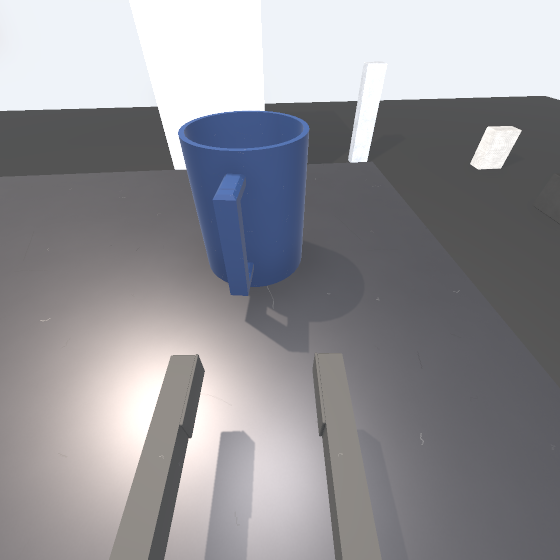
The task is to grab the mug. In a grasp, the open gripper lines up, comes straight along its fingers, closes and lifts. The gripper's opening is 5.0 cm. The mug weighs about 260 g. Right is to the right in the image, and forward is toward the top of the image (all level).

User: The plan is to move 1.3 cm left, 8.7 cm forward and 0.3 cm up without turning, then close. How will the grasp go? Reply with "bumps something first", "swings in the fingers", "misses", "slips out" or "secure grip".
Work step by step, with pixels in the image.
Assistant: Open fingertips: (207, 242) and (282, 241)
Their height above the table: 4.7 cm
Way in: clear.
The fingers overlap it by 2.4 cm from their tips.
Width at the pads: 1.2 cm
Once gripped, the pads press on it head-on.
Weight: about 260 g
Center of mass: (250, 213)
The pads can hold that.
Answer: secure grip

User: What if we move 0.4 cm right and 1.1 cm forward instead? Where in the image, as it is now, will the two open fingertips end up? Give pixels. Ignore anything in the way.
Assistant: (215, 340) and (320, 339)

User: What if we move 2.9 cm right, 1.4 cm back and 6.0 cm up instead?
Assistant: (254, 293) and (446, 291)

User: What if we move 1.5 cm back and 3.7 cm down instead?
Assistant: (210, 428) and (310, 426)

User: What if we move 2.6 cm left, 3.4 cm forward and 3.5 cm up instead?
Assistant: (143, 253) and (254, 252)

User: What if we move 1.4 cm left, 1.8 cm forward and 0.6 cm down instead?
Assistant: (183, 335) and (281, 334)

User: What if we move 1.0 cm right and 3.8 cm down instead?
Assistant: (233, 397) and (325, 396)

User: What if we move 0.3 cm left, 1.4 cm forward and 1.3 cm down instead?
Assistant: (206, 351) and (303, 350)
